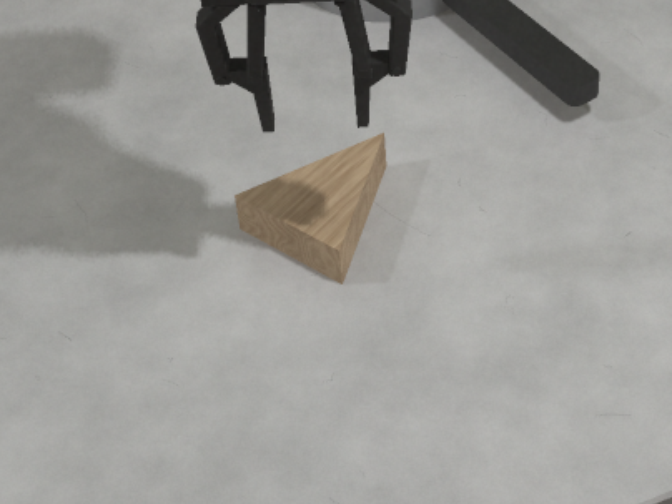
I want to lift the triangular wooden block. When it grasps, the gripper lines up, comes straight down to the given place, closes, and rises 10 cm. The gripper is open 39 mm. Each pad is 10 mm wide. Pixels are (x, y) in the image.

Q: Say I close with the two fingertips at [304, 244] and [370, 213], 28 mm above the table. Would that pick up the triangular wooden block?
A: No.
